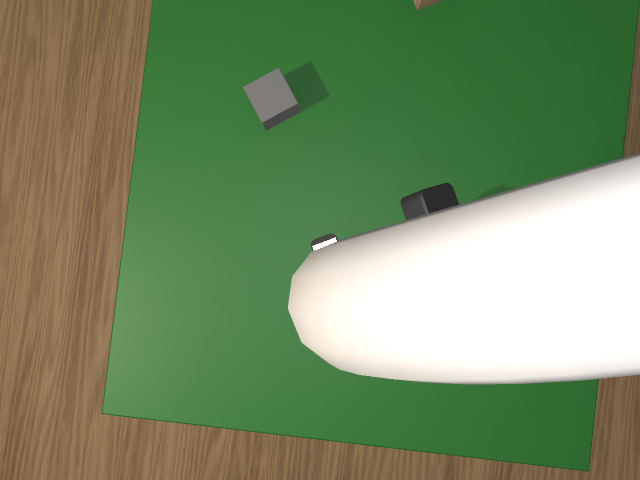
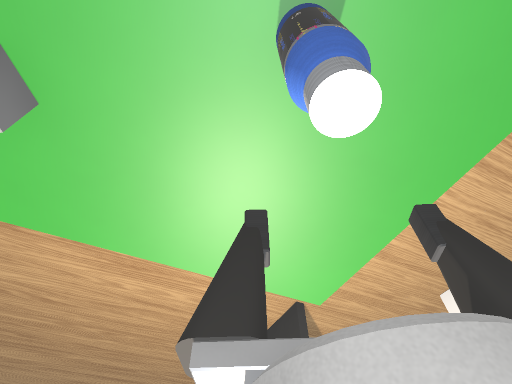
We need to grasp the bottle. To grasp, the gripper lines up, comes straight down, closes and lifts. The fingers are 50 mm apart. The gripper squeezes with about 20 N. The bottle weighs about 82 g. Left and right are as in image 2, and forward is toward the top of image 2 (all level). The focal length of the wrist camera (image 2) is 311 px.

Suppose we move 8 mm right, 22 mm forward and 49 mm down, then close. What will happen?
It's held firmly, and lifts cleanly.

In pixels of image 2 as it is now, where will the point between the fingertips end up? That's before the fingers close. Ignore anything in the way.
(340, 97)
